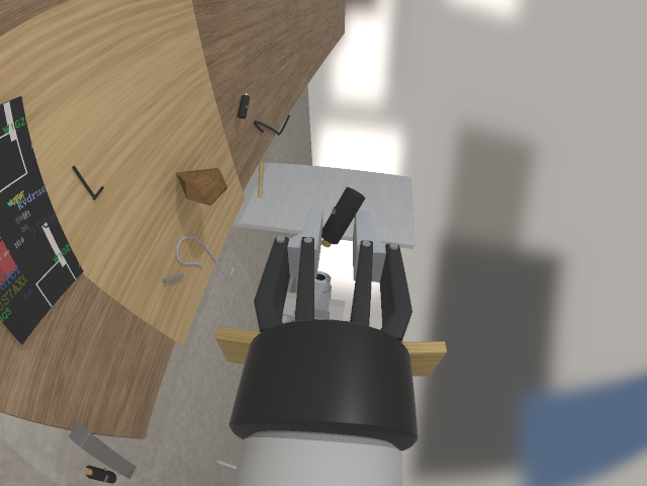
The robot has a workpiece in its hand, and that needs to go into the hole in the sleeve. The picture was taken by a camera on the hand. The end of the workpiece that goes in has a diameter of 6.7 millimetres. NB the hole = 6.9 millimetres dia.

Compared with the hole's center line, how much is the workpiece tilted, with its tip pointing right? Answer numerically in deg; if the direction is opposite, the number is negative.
-19

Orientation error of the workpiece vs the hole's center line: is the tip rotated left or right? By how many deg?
left, 19°

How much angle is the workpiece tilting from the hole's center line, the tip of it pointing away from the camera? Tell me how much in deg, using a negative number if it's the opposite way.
-2

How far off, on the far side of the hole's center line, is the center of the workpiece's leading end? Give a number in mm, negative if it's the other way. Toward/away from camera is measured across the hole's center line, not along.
21

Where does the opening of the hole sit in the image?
(320, 277)

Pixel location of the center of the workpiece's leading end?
(325, 244)

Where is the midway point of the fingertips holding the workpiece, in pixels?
(338, 223)

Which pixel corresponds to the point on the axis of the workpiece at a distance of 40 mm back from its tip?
(354, 194)

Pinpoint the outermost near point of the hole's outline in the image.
(319, 280)

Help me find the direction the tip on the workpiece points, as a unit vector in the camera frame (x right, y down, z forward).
[-0.47, 0.80, 0.38]

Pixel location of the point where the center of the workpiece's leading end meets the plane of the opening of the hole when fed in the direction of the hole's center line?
(322, 261)

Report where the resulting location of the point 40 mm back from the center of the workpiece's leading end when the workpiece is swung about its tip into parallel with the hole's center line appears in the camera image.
(335, 187)
